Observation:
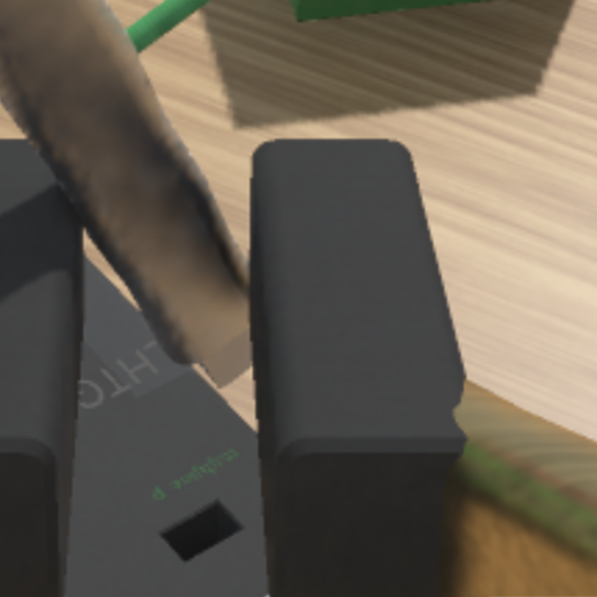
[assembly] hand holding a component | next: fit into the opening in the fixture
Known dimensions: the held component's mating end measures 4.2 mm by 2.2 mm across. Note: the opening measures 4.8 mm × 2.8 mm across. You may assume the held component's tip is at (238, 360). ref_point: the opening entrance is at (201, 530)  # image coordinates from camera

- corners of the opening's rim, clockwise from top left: (160, 533), (217, 501), (242, 528), (184, 561)
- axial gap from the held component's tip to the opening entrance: 17 mm

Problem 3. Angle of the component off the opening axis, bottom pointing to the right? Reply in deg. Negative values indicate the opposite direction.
17
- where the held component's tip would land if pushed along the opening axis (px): (232, 531)

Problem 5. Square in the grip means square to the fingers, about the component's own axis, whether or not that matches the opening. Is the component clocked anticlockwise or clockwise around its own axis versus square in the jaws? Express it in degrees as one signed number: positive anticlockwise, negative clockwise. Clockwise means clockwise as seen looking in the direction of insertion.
33

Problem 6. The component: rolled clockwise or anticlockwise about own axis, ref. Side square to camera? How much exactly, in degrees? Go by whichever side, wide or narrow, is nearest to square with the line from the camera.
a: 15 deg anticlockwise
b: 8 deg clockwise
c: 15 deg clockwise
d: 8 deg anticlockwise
d
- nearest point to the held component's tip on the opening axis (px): (204, 360)
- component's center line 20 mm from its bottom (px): (137, 191)

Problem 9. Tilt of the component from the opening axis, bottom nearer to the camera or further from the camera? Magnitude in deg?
14 deg further

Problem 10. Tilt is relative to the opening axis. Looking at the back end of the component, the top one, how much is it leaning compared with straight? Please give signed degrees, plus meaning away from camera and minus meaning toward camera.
-14°
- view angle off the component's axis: 33 deg
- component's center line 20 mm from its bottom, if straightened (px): (247, 120)
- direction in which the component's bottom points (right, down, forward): [0.31, 0.53, 0.79]

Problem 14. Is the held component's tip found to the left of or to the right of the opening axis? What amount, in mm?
2 mm right
